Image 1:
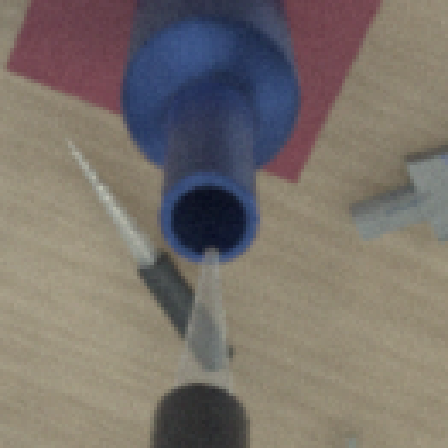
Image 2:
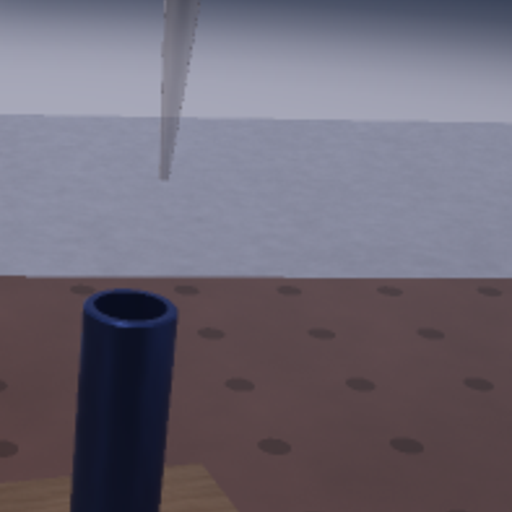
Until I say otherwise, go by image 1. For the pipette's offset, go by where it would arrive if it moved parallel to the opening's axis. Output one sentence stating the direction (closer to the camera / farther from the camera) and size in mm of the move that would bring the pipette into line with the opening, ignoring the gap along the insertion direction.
Move it 4.8 mm farther from the camera.
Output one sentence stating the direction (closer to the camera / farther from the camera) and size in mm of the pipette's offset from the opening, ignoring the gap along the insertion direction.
The pipette is 4.8 mm closer to the camera.
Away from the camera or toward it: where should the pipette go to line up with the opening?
Away from it
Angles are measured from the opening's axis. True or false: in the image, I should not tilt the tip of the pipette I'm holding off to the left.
False
